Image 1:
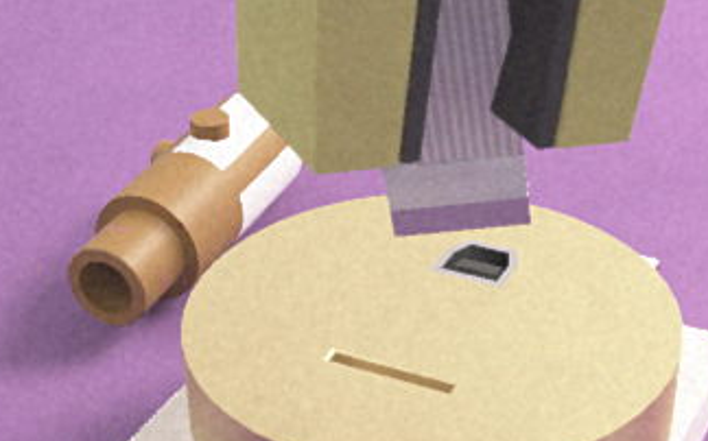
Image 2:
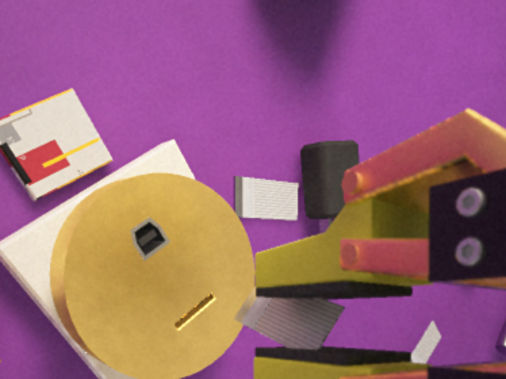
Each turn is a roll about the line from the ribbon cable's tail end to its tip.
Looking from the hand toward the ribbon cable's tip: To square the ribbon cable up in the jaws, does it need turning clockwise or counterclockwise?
counterclockwise

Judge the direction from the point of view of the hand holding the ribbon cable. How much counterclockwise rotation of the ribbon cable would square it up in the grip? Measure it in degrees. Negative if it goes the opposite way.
28

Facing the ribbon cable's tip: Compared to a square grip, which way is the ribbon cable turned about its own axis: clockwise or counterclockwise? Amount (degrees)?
28° counterclockwise

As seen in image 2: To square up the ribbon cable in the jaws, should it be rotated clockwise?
no

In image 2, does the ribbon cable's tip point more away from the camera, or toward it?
away
